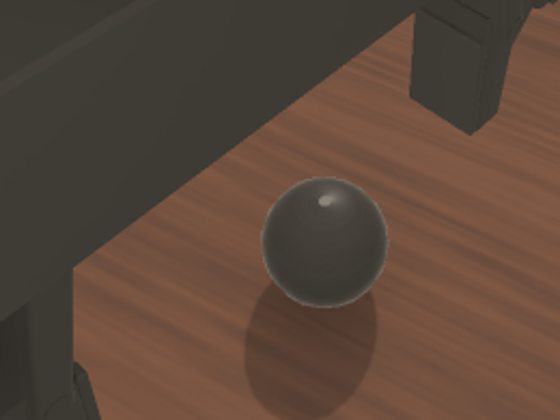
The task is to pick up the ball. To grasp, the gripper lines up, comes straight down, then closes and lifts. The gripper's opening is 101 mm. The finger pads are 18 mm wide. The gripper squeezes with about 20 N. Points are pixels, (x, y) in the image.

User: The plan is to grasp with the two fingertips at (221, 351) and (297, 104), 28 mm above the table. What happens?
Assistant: It slips out as the fingers close.
